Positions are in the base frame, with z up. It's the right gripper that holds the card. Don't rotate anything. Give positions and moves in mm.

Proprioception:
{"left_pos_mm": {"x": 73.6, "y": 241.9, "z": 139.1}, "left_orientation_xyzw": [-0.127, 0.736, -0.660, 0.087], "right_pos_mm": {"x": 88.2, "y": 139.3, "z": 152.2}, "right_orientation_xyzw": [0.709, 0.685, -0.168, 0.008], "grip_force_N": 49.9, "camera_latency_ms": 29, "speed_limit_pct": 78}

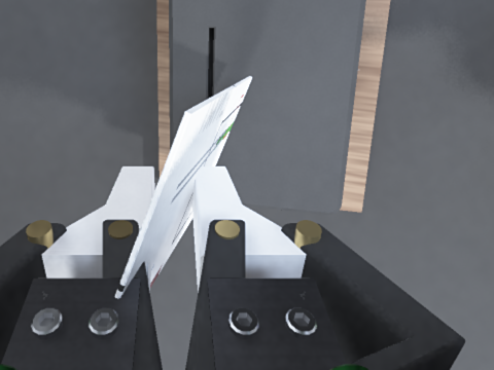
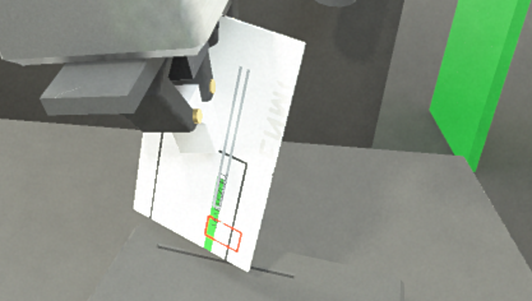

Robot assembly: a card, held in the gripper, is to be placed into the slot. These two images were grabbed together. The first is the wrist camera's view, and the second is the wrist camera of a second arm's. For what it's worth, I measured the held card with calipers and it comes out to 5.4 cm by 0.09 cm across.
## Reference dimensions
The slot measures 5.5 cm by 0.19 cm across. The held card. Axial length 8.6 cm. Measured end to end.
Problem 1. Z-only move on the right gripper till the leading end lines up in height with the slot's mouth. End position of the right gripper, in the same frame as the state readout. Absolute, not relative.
{"x": 88.2, "y": 139.3, "z": 140.6}
